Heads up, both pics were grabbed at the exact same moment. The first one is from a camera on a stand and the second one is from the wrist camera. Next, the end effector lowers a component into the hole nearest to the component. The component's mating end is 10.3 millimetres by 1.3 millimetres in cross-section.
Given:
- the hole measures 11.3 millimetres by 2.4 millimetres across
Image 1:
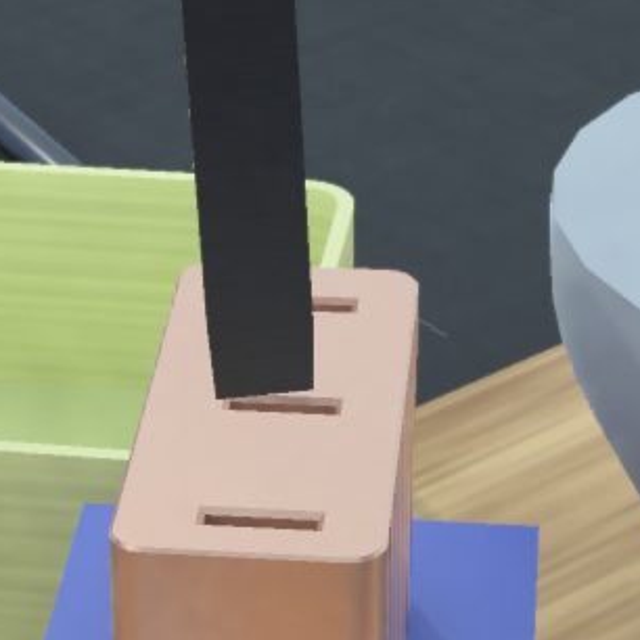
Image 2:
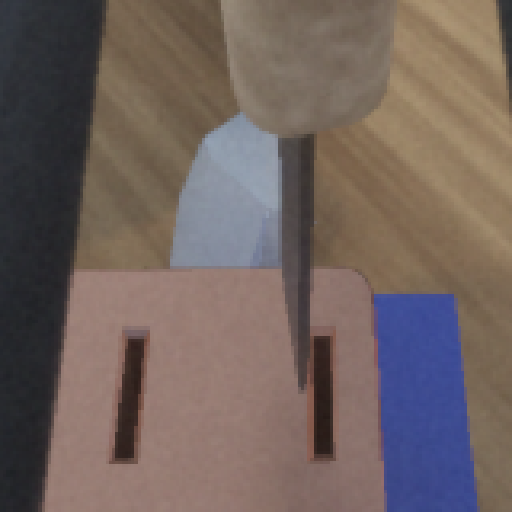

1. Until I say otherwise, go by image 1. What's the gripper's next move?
Swing the component's tail end 3° to the right, pivoting on its lower end. Turn it 11° clockwise, as seen from its tail end. Shift the component 3 mm nearer to the camera. Then slide it straight in.

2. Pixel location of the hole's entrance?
[260, 518]

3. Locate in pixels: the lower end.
[264, 393]

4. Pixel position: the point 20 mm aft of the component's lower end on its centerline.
[251, 208]

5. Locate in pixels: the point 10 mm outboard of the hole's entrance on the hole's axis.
[260, 430]

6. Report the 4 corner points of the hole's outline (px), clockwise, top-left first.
[204, 509], [318, 514], [316, 527], [202, 521]

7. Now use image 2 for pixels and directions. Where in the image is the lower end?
[293, 338]

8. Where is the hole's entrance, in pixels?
[322, 391]

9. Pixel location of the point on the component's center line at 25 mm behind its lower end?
[294, 235]

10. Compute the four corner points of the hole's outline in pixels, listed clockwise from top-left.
[312, 332], [331, 332], [334, 453], [313, 454]

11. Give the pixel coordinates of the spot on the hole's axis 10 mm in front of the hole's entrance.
[323, 349]

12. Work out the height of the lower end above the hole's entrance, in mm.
12

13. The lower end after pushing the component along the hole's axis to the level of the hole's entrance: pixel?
[294, 390]

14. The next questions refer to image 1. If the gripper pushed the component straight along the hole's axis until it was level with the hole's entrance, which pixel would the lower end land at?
[264, 500]

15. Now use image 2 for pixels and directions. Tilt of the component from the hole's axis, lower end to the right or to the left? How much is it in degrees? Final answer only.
1° left

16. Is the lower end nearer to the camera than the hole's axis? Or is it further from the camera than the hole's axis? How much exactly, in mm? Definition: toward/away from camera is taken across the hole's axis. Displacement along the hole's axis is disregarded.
0 mm

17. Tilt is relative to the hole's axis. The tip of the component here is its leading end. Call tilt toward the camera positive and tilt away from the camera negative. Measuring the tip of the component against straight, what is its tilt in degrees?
-3°

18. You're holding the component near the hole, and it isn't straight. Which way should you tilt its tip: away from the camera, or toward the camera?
toward
